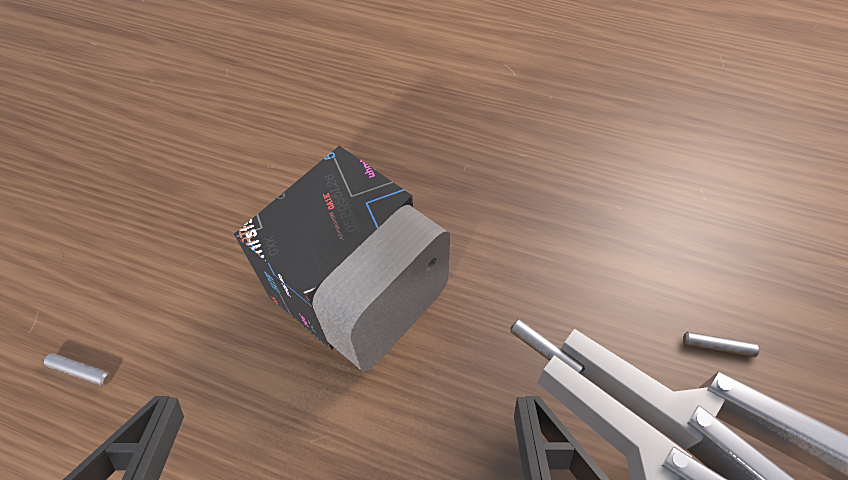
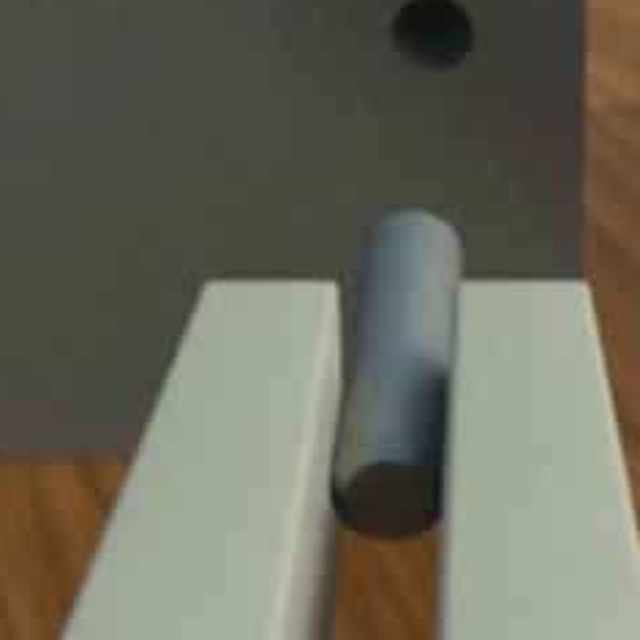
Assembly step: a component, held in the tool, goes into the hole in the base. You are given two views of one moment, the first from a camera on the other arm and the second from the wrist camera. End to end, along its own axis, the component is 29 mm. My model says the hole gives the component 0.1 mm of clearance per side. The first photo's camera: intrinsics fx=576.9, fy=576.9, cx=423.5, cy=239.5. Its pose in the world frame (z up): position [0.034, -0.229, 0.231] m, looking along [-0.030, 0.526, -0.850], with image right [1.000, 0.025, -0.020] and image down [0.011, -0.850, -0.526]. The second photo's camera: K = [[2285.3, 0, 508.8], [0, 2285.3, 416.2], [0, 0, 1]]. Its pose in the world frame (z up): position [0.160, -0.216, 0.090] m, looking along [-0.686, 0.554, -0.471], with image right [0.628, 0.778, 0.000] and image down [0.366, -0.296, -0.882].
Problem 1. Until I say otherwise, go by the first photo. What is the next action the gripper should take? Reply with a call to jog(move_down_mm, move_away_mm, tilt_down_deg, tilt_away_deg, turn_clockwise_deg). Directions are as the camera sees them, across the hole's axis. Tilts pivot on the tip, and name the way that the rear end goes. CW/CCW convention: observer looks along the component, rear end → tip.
jog(0.0, -0.1, 0, 0, 0)

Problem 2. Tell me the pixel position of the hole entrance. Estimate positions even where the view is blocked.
[431, 264]

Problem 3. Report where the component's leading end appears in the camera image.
[513, 324]

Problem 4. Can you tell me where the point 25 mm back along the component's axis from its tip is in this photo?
[572, 367]

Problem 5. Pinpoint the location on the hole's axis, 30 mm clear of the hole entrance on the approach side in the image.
[493, 309]

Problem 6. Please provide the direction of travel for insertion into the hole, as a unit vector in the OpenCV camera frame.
[-0.76, -0.54, 0.35]

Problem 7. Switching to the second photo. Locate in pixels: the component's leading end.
[412, 251]

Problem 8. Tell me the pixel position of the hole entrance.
[432, 34]

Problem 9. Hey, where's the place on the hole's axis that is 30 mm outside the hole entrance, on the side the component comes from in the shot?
[418, 190]

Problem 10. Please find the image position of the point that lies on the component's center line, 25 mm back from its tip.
[392, 459]

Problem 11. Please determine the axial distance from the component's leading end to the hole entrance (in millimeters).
39.2 mm

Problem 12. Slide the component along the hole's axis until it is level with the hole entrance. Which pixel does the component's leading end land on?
[432, 35]

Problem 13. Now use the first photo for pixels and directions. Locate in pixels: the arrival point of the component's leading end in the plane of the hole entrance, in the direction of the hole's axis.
[431, 264]

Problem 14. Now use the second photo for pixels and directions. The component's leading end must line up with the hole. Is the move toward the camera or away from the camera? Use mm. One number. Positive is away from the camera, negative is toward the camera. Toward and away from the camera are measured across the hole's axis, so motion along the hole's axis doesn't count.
-0.1
